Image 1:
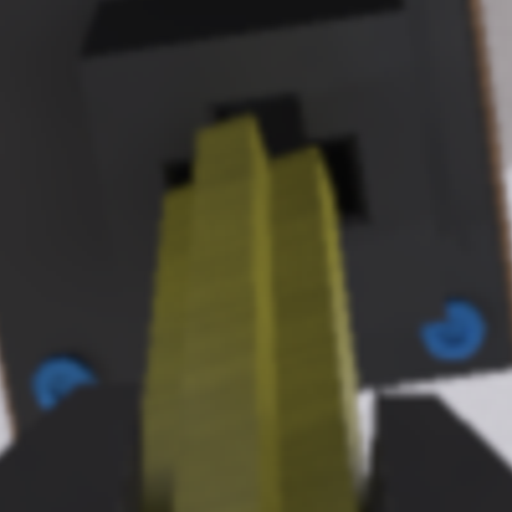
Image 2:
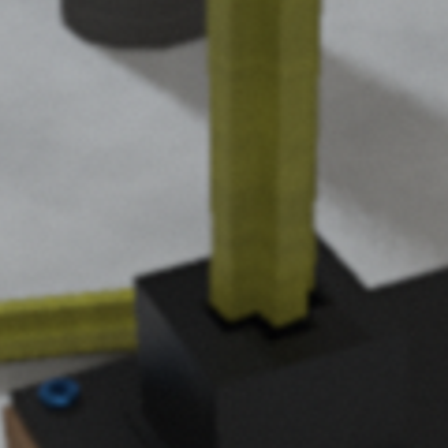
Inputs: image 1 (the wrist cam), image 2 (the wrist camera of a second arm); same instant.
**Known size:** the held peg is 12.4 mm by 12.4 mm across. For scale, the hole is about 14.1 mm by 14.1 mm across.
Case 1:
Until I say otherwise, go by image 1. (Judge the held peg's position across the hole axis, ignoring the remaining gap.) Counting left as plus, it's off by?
1 mm
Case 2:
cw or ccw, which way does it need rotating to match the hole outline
cw
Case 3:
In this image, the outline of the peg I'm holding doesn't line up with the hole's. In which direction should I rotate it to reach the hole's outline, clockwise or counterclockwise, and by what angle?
Clockwise, 9°.
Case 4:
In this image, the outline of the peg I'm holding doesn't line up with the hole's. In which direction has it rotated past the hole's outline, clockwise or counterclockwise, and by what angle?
Counterclockwise, 9°.
